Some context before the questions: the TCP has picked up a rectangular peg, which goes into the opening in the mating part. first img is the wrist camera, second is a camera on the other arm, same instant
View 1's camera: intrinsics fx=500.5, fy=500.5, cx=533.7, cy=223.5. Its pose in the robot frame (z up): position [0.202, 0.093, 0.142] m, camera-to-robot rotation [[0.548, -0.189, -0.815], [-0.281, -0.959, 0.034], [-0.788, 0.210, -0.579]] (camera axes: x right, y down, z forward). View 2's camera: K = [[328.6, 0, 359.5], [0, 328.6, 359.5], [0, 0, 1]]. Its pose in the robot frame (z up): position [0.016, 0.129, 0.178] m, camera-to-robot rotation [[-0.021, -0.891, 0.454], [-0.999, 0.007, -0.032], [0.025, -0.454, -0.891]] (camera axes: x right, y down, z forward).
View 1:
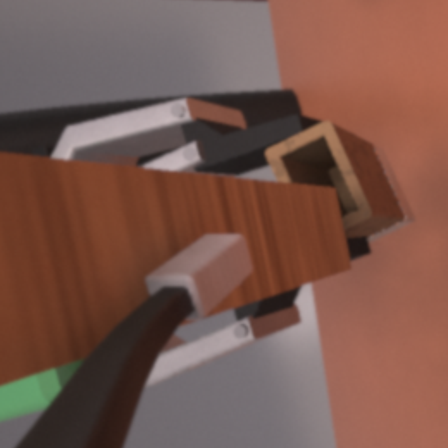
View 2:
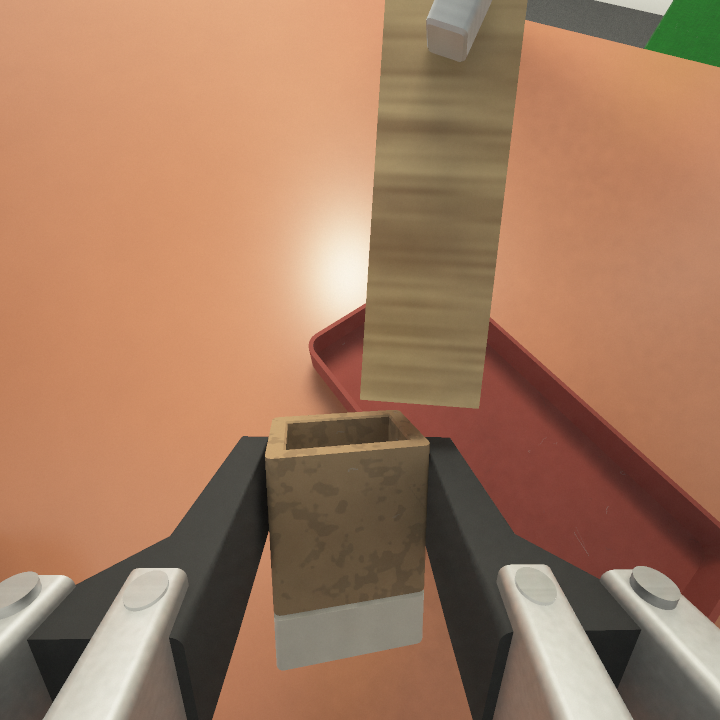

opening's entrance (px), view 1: (318,183)
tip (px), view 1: (320,233)
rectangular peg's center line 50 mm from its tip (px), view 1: (215,245)
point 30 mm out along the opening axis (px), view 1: (264,170)
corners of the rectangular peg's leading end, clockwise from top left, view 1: (288,196), (335,187), (351,269), (304,278)
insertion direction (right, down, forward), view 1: [0.04, 0.02, 1.00]
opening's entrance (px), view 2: (343,429)
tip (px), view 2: (415,395)
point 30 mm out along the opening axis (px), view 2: (342,301)
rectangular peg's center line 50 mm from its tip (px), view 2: (435,165)
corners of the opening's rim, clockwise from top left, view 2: (287,421), (388,414), (408,438), (285,449)
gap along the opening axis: 8.2 mm
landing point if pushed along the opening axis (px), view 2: (414,428)
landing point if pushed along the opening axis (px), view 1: (332,233)
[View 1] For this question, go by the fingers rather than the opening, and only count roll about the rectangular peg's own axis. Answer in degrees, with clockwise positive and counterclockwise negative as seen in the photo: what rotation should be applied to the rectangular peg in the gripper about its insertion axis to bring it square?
+10°
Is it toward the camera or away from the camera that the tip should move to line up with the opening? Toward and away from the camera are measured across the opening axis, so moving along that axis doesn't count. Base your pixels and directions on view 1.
away
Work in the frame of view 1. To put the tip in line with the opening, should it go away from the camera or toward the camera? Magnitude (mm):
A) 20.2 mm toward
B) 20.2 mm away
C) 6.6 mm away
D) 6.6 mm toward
C
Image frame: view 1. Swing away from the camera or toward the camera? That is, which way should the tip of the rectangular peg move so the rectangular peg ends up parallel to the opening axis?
toward
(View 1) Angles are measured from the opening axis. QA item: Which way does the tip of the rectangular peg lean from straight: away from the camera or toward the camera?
The tip leans 3° away from the camera.
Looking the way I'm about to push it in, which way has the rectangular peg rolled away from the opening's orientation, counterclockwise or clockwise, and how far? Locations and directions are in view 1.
Clockwise, 15°.
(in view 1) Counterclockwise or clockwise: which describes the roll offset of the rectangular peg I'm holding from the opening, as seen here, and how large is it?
Clockwise, 15°.
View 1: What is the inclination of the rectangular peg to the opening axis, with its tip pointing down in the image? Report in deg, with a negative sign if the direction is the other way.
-3
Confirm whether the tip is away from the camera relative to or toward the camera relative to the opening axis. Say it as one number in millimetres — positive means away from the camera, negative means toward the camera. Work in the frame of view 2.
1.5
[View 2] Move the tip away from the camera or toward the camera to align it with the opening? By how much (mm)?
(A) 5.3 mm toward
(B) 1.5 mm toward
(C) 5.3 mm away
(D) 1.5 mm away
B
